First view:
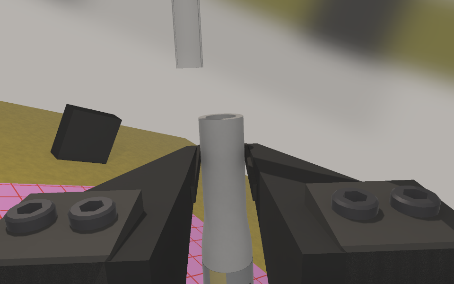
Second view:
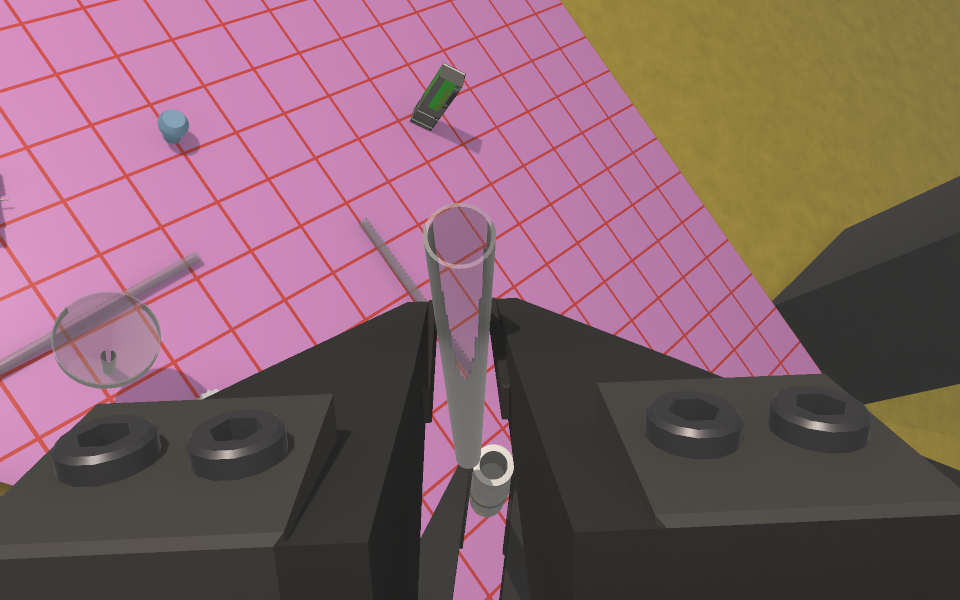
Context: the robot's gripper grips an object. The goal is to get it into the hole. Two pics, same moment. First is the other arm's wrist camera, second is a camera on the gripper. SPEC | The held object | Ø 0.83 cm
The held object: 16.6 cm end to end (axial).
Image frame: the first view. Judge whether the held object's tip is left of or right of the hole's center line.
left
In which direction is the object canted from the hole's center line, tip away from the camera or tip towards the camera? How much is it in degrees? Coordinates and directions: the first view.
0 degrees
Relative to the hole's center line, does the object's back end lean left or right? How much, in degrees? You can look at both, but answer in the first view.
0 degrees
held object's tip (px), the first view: (189, 67)
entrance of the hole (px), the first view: (220, 116)
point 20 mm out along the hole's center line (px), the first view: (217, 51)
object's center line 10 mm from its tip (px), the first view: (187, 34)
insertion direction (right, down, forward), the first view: [0.04, 0.98, 0.21]
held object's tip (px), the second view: (468, 456)
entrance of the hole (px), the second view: (493, 465)
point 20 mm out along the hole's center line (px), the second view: (495, 456)
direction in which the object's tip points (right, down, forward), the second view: [-0.01, 0.36, 0.93]
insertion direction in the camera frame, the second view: [-0.01, 0.36, 0.93]
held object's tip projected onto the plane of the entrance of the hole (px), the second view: (468, 462)
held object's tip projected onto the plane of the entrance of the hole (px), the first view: (193, 117)
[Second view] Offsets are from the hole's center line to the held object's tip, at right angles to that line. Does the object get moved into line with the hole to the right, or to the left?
right
